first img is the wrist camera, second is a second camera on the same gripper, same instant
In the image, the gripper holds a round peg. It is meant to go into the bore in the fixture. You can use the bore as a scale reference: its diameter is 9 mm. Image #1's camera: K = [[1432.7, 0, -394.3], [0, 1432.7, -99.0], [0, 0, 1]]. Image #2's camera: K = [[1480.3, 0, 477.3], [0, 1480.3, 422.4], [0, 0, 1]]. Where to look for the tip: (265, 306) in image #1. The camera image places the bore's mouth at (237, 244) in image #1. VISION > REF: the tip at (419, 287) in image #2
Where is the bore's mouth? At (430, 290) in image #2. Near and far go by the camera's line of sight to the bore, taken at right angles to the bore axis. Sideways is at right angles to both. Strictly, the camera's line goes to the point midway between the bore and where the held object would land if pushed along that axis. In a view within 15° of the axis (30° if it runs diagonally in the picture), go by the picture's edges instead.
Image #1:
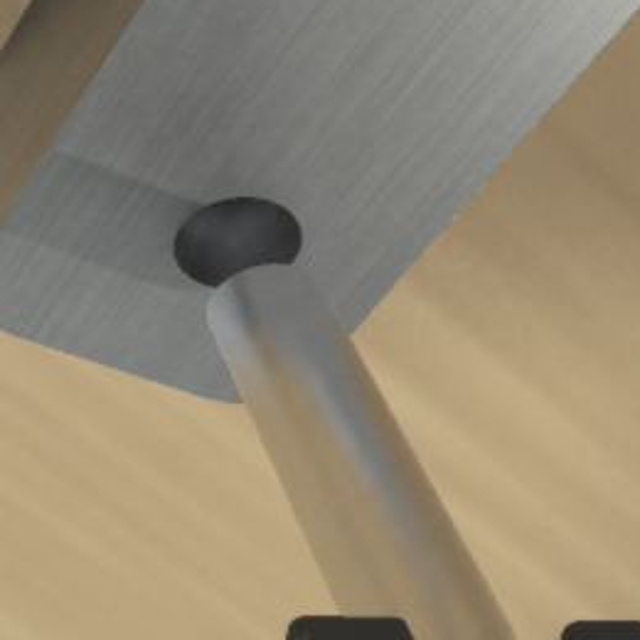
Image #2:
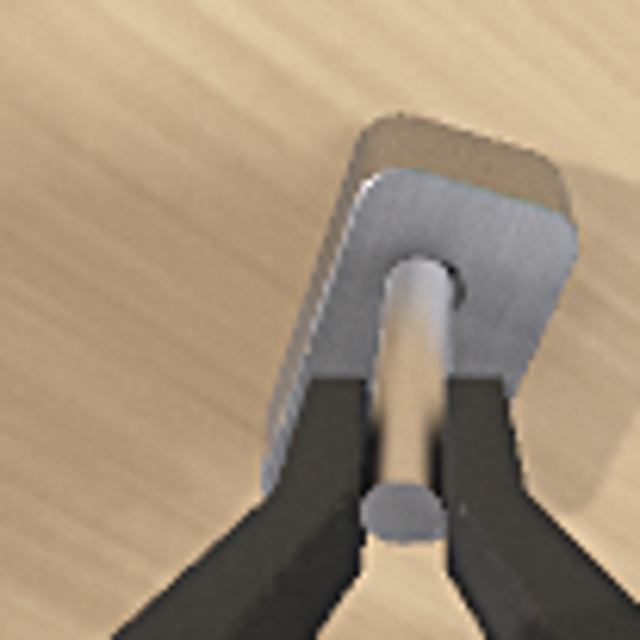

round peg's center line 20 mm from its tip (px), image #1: (390, 555)
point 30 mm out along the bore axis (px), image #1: (391, 624)
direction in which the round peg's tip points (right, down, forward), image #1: [0.02, -0.50, 0.86]
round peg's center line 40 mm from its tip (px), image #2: (403, 488)
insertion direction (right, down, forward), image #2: [-0.07, -0.58, 0.81]
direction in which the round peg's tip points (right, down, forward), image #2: [0.01, -0.58, 0.82]
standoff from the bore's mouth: 3.5 mm
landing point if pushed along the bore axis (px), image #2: (418, 273)
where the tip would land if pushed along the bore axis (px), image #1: (250, 271)
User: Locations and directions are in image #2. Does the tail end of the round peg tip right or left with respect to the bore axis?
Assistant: left
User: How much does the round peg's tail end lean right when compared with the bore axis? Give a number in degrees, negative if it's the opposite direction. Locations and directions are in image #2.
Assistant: -4
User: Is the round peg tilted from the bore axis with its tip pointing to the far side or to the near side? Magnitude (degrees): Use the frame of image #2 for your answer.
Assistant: far side, 1°
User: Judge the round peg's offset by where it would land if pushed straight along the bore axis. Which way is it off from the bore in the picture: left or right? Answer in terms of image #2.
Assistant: Left
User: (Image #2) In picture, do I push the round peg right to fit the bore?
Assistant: Yes
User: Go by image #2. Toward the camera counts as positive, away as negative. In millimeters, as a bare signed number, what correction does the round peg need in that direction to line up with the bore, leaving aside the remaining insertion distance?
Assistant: -2.6
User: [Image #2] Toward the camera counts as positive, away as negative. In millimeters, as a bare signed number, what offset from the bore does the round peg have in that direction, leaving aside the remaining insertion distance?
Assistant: 2.6
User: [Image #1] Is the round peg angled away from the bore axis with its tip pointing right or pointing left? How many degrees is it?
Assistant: left, 4°
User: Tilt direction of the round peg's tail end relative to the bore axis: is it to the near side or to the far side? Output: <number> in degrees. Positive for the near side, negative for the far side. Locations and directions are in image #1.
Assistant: -2
